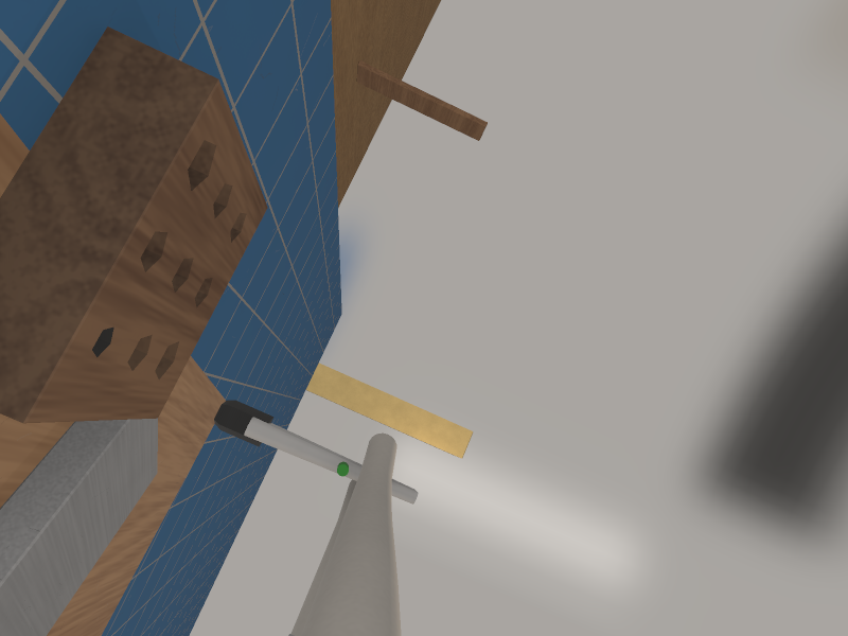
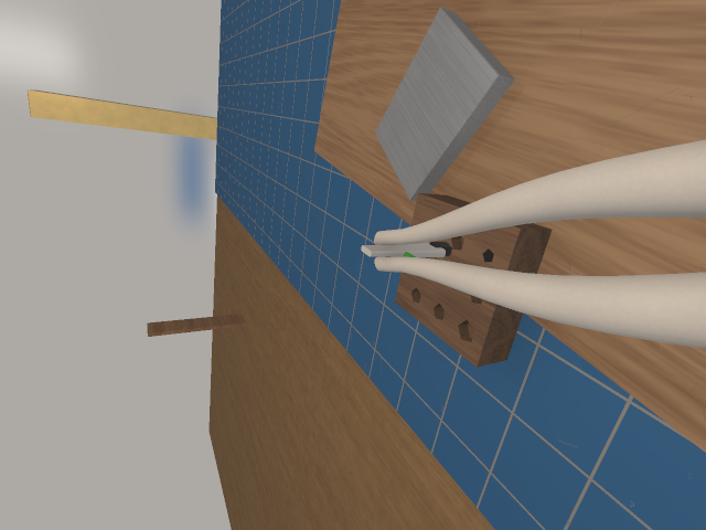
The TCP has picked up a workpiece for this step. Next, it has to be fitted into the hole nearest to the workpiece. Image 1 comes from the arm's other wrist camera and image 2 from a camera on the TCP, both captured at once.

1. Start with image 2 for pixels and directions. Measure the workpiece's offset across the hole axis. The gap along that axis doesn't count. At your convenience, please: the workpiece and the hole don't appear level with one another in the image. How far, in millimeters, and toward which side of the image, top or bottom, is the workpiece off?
Toward the top, 3.5 mm
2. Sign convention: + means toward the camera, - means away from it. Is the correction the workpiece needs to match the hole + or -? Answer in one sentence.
The correction is -.
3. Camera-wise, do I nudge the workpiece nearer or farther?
farther
